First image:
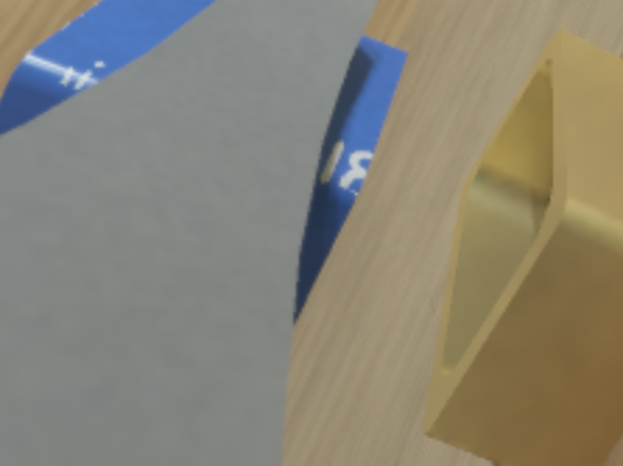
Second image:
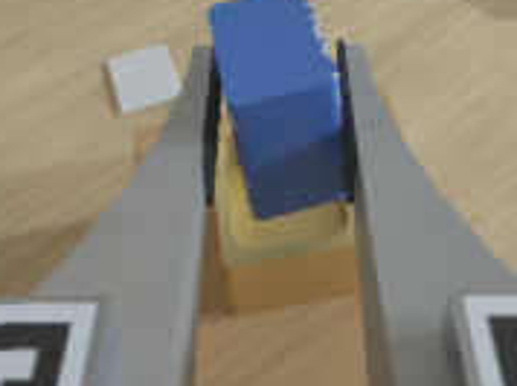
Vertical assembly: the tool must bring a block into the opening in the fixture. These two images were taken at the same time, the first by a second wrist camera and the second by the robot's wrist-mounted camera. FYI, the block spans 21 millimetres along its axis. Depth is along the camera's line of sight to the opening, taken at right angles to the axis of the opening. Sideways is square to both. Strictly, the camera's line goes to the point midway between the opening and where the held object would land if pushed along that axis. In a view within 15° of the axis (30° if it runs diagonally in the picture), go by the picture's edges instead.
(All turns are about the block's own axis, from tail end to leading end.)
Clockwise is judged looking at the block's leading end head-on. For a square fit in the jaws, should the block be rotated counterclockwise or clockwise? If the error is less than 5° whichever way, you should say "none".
Counterclockwise
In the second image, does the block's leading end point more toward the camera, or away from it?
Away
